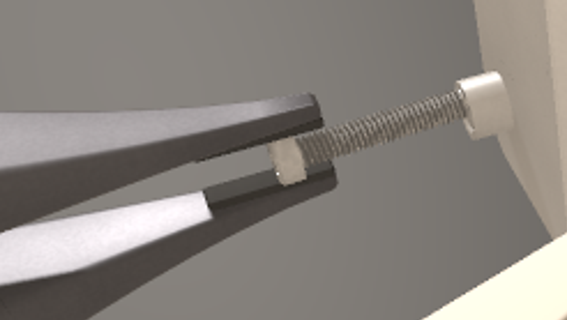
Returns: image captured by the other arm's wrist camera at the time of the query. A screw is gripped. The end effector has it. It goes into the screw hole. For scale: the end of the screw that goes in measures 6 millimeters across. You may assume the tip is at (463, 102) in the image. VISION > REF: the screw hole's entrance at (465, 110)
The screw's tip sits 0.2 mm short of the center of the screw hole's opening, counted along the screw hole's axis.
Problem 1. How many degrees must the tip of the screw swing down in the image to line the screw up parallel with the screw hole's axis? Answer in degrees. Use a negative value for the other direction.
2

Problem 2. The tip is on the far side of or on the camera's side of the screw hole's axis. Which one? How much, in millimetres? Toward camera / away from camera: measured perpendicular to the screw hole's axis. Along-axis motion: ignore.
Unclear from this view: somewhere between 9.0 mm to the camera's side and 2.0 mm to the far side. I'd look again from closer, or from another side.

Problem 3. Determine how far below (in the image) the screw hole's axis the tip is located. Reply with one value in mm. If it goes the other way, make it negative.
-1.5

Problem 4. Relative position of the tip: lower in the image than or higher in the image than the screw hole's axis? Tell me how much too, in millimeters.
higher, 1.5 mm
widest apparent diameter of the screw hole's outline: 41 px
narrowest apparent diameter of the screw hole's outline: 7 px
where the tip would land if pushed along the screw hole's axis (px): (464, 102)
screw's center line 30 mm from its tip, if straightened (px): (297, 148)
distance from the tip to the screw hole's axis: 2.0 mm
